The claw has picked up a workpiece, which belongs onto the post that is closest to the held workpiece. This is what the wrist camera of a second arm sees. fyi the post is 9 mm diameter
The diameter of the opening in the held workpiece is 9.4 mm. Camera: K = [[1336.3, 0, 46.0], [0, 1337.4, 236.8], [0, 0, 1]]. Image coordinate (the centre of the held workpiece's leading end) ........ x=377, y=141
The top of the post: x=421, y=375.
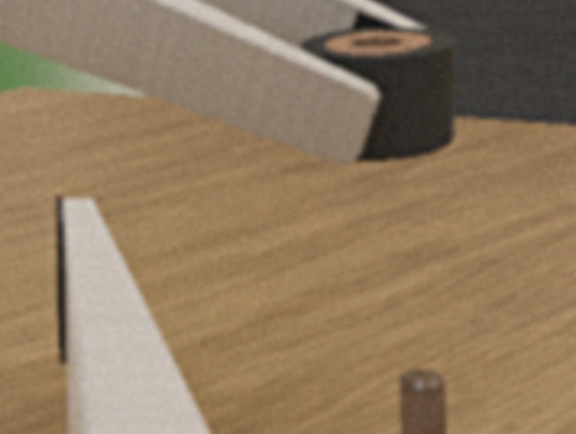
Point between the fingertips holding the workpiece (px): x=401, y=101
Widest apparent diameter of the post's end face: 35 px
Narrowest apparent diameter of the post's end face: 12 px
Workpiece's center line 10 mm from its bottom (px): x=377, y=90
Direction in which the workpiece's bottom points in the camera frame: [0.09, 0.94, 0.33]
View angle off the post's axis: 70 deg

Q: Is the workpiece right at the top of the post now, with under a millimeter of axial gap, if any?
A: No
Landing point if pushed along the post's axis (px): x=387, y=377
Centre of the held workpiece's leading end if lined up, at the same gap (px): x=413, y=138

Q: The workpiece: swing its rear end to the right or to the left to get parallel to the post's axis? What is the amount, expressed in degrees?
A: Left, 2 deg

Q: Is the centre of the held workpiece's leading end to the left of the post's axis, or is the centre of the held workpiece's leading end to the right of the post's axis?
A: Left

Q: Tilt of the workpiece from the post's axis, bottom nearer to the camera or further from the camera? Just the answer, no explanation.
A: Further
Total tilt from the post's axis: 5 deg
